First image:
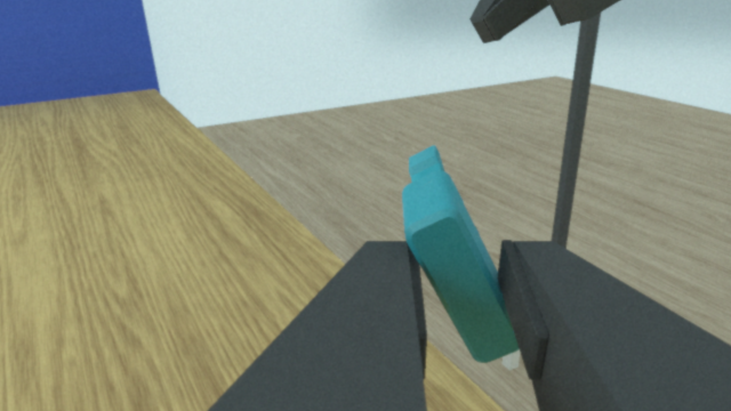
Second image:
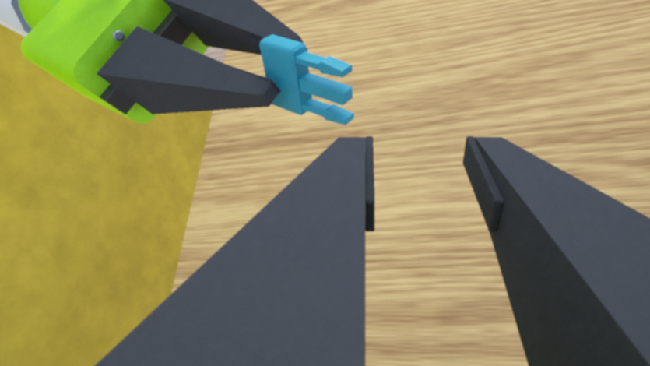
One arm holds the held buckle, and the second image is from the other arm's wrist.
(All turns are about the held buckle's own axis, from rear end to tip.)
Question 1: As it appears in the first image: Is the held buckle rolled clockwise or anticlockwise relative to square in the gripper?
Anticlockwise
